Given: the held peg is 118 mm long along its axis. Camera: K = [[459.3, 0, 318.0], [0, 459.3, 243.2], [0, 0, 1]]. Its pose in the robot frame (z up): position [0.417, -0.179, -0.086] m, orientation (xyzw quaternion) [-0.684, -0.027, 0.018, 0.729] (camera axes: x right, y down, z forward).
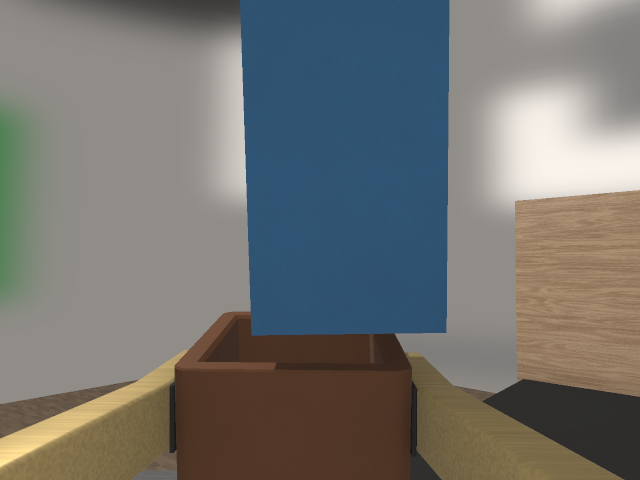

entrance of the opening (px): [299, 335]
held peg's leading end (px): [344, 310]
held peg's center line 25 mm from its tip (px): [343, 210]
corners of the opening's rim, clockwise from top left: [238, 315], [368, 316], [385, 362], [202, 360]
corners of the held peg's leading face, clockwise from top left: [274, 294], [411, 292], [446, 332], [251, 335]
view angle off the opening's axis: 73.6°
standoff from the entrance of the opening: 8.3 mm
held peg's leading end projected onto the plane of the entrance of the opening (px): [344, 342]
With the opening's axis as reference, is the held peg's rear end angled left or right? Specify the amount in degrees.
1.3° left
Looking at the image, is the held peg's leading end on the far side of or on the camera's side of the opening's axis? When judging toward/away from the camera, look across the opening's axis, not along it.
camera's side
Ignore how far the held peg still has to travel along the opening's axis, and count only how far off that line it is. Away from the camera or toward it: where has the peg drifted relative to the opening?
Toward it
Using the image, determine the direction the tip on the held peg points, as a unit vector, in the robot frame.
[0.02, 0.16, -0.99]
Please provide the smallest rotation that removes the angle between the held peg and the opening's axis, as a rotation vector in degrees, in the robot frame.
[-1, 1, 0]
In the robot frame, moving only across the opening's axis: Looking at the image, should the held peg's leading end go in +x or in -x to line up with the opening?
-x
